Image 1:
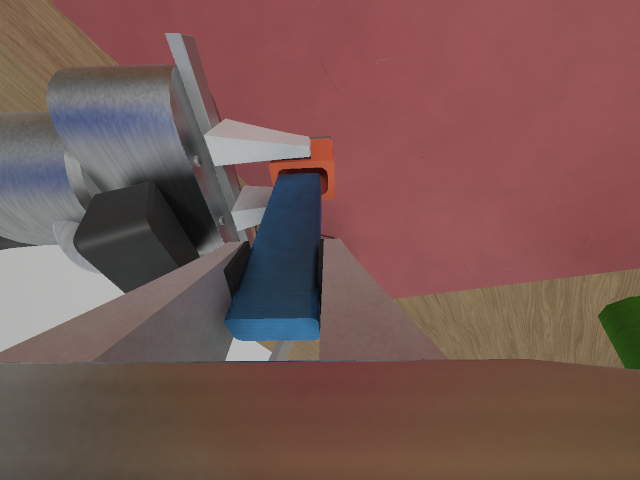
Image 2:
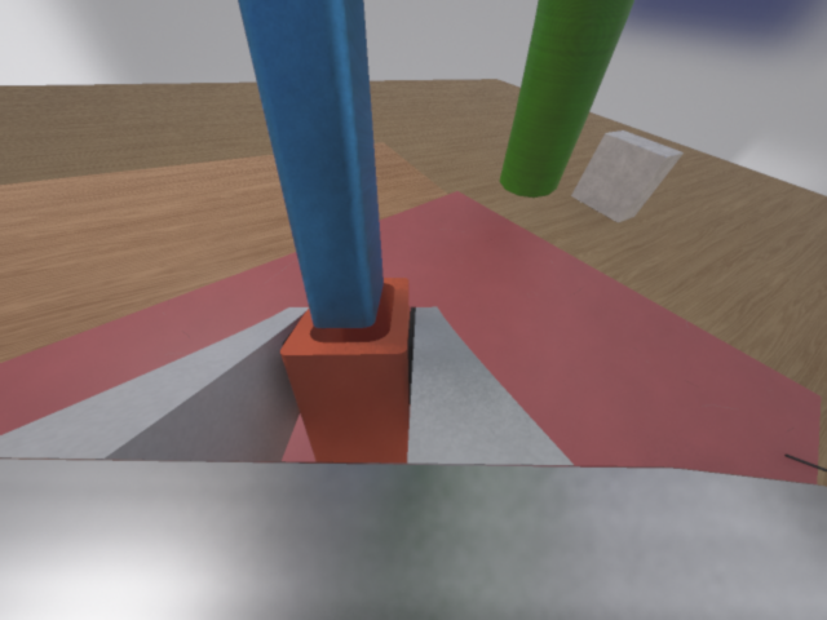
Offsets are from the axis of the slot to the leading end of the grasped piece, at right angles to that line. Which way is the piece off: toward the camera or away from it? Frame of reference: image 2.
Toward the camera, 1.4 mm.
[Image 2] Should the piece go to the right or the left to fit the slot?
It should go to the right.
